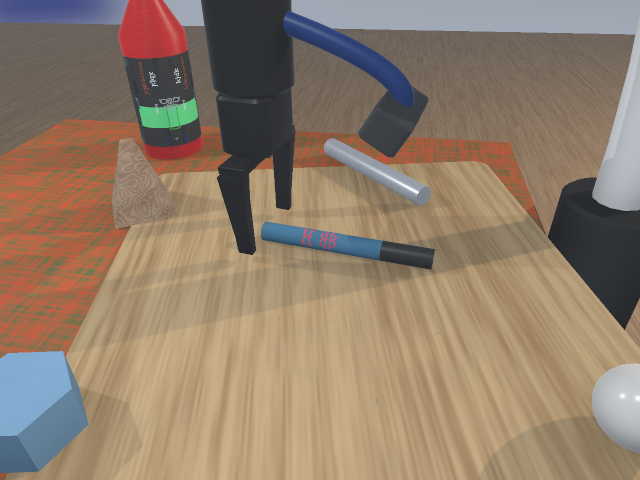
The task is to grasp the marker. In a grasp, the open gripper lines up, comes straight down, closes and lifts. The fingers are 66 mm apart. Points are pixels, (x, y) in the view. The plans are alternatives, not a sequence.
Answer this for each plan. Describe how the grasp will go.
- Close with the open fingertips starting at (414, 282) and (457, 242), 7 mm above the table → A finger catches its edge, and pushes it aside.
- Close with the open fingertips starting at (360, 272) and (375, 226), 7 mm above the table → It's held firmly, and lifts cleanly.
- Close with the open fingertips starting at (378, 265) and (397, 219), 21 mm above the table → The fingers miss it, and close on air.
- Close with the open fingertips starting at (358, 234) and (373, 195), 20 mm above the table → The fingers miss it, and close on air.
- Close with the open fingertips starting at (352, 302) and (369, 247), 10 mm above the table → A finger hits the marker on the way in.
